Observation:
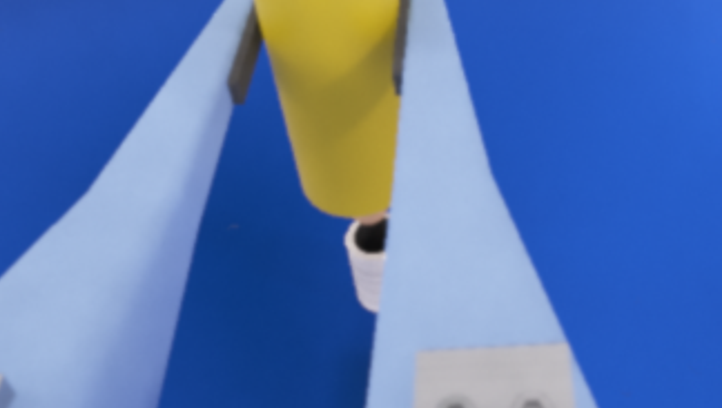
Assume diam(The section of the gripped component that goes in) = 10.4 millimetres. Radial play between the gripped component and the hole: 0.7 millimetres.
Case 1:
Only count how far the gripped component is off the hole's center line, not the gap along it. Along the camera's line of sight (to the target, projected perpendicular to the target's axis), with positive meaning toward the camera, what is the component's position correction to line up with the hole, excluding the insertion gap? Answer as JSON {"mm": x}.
{"mm": 1.6}
